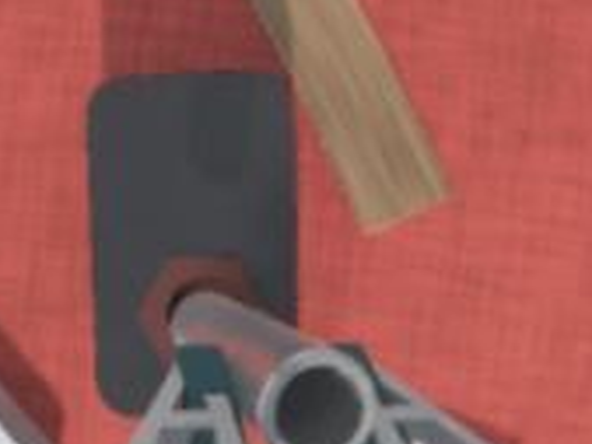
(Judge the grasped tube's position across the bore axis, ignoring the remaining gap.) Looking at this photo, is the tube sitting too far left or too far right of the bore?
It's sitting too far right.
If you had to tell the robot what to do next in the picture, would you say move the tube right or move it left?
I'd say move it left.
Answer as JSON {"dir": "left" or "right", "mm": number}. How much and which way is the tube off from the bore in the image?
{"dir": "right", "mm": 3.4}
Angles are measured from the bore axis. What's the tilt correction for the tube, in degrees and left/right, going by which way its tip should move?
16° right
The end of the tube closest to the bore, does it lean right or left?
It leans left.
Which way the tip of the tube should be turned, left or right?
It should be turned to the right.
